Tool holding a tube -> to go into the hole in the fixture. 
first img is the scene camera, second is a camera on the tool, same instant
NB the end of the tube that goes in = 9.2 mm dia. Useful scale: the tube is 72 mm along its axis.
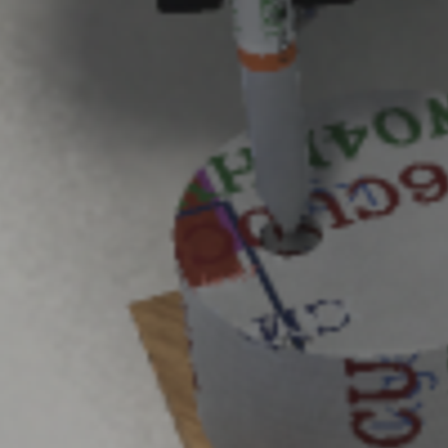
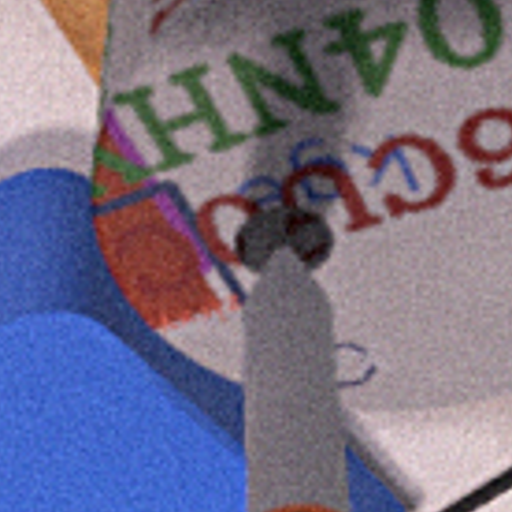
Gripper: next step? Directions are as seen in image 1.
It's lined up and straight, so push it straight in.
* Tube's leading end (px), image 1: (289,227)
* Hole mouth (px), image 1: (291,235)
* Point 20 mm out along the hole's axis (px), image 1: (279,140)
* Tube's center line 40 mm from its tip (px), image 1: (265,32)
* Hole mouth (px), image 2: (283,243)
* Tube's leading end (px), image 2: (283,255)
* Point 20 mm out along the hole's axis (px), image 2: (293,385)
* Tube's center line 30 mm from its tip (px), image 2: (297,483)
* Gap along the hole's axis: 1.8 mm
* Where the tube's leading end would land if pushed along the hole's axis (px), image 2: (283,243)
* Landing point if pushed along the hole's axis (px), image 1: (290,235)
